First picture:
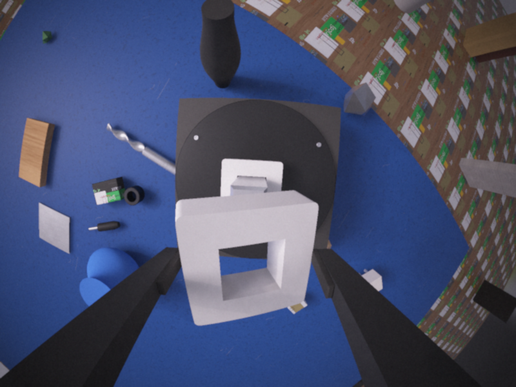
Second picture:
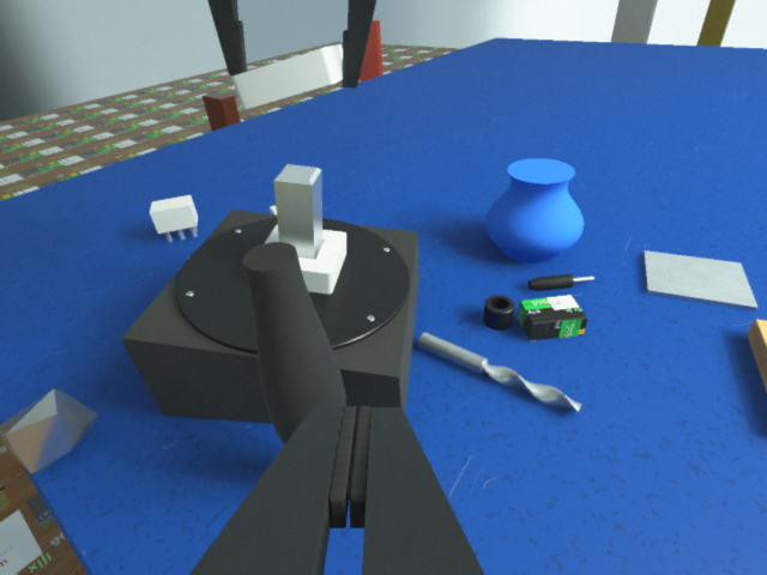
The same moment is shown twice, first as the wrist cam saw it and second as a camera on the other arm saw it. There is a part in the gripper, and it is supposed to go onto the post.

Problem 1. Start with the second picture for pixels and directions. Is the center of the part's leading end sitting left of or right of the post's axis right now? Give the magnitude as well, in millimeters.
3 mm right

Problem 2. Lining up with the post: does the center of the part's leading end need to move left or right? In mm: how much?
3 mm left

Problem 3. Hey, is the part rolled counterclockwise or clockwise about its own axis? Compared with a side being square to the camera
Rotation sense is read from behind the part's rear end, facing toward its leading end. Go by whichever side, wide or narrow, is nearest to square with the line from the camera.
clockwise

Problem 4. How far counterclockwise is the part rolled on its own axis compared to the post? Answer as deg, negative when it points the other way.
3

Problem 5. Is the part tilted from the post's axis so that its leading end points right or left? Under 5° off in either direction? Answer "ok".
right

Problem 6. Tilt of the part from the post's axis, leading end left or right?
right

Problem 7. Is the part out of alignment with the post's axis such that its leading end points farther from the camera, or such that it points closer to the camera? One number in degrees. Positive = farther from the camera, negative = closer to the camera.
-12

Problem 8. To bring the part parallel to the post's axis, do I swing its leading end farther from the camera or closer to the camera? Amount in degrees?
12° farther

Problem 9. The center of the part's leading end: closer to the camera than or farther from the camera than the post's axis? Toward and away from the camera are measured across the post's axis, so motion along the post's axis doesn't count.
farther
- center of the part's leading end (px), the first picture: [241, 250]
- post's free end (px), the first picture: [247, 205]
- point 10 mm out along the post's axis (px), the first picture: [246, 209]
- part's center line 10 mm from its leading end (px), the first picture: [248, 263]
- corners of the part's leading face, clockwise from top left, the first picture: [175, 200], [298, 189], [289, 282], [191, 300]
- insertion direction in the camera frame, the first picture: [0.00, -0.17, 0.98]
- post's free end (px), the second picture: [298, 171]
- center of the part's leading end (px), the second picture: [299, 91]
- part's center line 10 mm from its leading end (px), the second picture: [293, 71]
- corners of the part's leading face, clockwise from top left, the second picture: [242, 111], [271, 97], [350, 74], [335, 83]
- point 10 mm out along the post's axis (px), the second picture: [297, 154]
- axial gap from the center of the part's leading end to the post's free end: 40 mm
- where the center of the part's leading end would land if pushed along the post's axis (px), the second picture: [303, 165]
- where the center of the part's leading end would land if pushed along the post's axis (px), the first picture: [246, 221]
